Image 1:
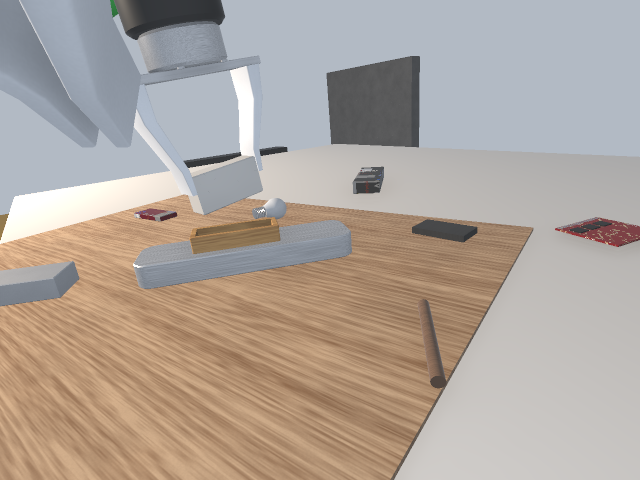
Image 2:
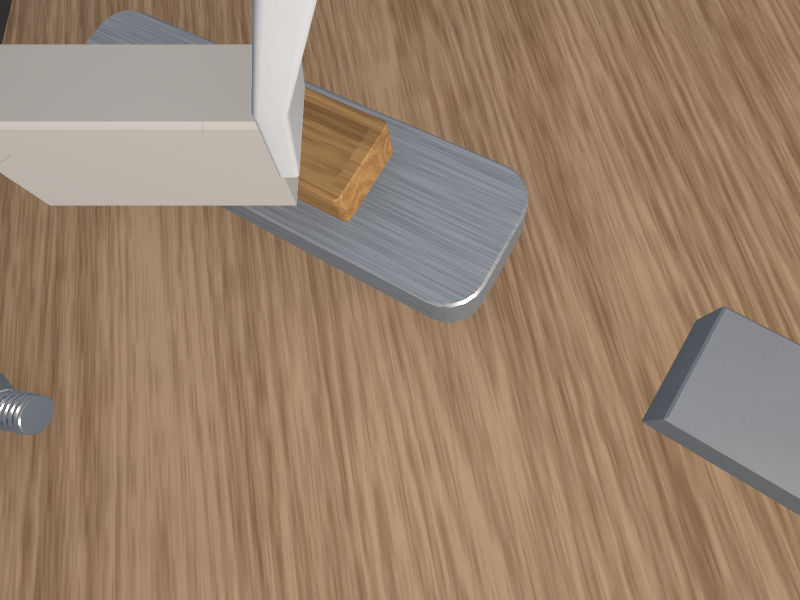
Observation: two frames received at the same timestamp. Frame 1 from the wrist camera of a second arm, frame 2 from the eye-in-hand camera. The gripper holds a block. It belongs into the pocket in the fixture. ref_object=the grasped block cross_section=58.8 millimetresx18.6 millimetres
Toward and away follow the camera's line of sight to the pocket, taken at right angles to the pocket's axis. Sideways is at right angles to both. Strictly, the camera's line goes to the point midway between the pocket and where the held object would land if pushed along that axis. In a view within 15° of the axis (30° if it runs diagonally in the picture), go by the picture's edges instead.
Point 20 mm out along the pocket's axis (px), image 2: [232, 64]
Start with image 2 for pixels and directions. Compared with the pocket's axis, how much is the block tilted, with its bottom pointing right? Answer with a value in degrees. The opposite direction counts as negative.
-5
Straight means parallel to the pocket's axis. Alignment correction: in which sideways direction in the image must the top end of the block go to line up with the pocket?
Left
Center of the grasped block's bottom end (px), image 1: [229, 201]
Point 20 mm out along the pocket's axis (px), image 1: [230, 202]
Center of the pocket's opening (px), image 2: [264, 116]
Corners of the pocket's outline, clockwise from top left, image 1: [197, 229], [270, 218], [273, 225], [195, 236]
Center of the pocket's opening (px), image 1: [234, 227]
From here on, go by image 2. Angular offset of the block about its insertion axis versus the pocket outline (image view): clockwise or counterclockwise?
counterclockwise
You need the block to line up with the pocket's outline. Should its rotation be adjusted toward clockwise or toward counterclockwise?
It should be adjusted toward clockwise.
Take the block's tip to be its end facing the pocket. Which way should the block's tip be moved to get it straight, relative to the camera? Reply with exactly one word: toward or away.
toward
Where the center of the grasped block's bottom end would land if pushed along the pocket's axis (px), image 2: [209, 200]
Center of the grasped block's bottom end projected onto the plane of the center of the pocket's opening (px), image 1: [232, 217]
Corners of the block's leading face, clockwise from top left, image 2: [70, 143], [297, 143], [293, 203], [57, 203]
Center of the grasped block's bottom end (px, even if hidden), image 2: [180, 172]
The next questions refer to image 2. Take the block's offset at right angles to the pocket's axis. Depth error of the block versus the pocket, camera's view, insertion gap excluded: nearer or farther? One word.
nearer
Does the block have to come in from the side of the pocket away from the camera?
No
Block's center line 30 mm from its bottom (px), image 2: [108, 87]
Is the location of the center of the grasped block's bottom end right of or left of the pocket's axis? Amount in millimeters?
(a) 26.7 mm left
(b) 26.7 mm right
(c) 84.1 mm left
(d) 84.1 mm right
a
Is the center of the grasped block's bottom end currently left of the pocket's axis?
Yes
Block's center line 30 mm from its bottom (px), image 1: [219, 167]
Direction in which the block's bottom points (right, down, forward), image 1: [0.19, 0.89, 0.41]
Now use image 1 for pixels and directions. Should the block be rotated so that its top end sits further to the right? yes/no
yes
